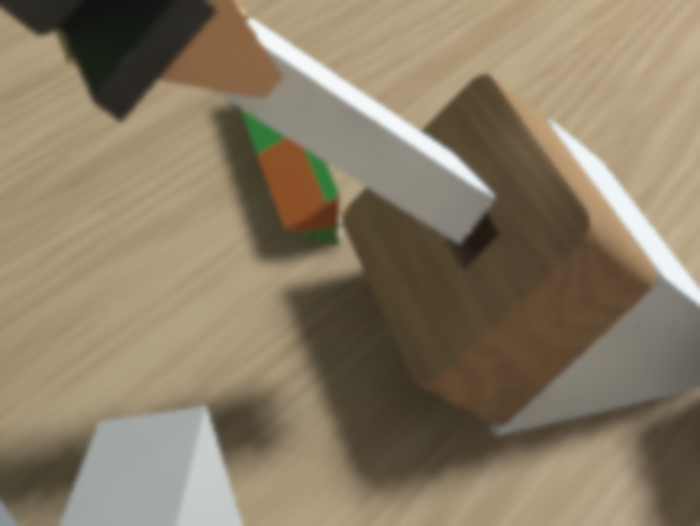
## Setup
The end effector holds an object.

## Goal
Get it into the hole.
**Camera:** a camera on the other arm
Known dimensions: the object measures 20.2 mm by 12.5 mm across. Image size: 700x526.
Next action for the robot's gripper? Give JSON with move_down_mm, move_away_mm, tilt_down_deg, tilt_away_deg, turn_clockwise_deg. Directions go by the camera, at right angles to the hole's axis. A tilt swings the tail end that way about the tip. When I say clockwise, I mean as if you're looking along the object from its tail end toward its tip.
{"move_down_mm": 4.2, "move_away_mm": 2.0, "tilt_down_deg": -2, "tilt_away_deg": 0, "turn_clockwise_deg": 8}
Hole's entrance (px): [464, 227]
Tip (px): [457, 199]
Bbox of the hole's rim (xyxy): [429, 182, 500, 274]
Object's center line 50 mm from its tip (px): [292, 92]
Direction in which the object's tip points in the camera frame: [0.68, 0.50, 0.54]
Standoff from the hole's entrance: 8 mm
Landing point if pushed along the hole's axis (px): [479, 215]
